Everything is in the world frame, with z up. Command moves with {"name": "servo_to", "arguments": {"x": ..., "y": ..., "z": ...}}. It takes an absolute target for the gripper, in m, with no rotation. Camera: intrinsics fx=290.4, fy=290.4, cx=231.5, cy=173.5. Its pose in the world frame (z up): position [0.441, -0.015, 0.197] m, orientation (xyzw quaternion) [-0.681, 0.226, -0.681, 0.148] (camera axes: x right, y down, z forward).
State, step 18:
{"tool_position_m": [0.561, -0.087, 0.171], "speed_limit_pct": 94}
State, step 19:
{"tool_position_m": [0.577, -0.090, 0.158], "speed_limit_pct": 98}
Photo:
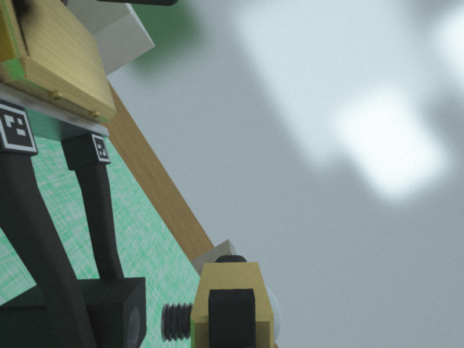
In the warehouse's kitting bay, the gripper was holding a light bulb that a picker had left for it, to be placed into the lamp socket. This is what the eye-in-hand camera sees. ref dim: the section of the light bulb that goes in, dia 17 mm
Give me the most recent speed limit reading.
98%
